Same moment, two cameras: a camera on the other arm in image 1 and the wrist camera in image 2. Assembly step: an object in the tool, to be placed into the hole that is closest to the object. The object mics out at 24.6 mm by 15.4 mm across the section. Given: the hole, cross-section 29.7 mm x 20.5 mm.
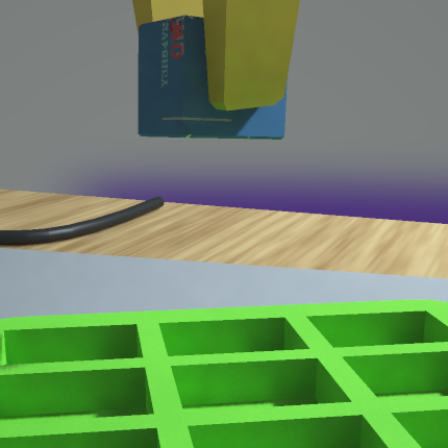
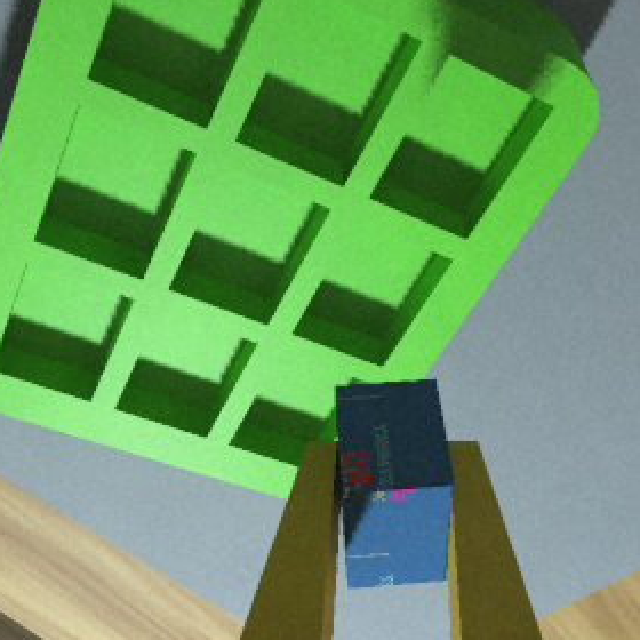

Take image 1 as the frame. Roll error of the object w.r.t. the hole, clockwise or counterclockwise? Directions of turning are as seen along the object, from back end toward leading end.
counterclockwise
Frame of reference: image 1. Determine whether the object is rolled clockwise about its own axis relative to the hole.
no
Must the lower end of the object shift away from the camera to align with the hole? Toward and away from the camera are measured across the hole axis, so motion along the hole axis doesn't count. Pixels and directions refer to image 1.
yes
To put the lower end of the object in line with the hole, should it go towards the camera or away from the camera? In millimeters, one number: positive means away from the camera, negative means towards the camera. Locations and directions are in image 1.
1.8
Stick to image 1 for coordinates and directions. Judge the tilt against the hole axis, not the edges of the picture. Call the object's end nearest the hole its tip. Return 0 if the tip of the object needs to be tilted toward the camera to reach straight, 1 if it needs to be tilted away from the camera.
1
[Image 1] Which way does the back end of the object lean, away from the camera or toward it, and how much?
Away from the camera, 5 degrees.
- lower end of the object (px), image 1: [211, 138]
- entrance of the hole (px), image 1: [230, 335]
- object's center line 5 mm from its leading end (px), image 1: [212, 111]
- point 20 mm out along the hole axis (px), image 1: [232, 245]
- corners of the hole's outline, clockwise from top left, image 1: [158, 323], [284, 317], [310, 348], [167, 356]
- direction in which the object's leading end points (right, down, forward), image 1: [-0.02, 0.97, 0.23]
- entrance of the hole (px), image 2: [370, 298]
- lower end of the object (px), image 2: [384, 433]
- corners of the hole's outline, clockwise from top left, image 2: [356, 219], [453, 260], [382, 367], [291, 334]
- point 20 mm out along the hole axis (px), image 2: [373, 365]
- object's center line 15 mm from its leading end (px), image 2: [394, 508]
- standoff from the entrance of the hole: 42.2 mm
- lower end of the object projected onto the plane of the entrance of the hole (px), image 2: [376, 278]
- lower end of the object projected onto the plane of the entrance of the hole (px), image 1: [210, 337]
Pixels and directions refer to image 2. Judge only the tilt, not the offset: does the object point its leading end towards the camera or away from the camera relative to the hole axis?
towards
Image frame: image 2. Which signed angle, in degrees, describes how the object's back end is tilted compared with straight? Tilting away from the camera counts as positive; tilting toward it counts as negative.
+4°
